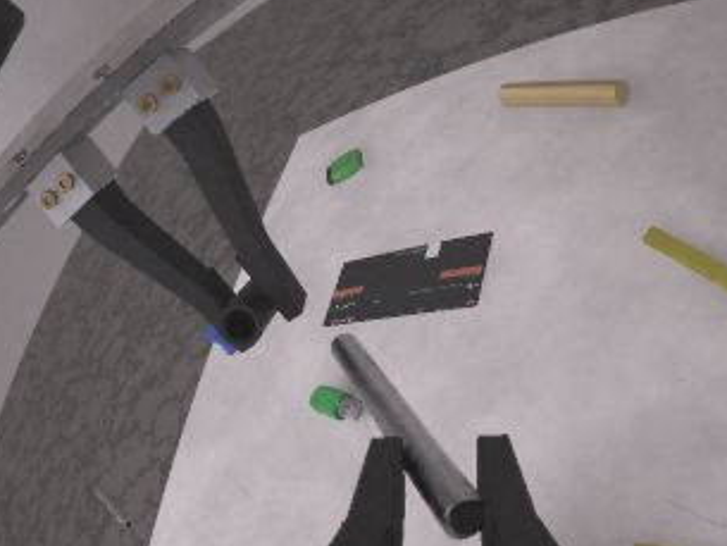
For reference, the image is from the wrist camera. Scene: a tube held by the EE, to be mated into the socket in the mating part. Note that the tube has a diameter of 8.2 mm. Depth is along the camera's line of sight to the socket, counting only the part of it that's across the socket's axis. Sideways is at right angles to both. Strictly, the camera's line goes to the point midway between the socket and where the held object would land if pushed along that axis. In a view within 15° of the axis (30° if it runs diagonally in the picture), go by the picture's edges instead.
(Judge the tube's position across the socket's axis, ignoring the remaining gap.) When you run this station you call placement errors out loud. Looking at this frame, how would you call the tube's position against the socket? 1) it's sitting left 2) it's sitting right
2
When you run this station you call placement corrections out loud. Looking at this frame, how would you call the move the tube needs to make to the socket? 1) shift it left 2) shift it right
1
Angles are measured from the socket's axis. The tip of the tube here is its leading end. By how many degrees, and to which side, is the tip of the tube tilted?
15° to the left
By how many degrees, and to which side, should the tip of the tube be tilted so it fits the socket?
15° to the right
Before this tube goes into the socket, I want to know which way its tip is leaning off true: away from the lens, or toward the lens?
Away from the lens
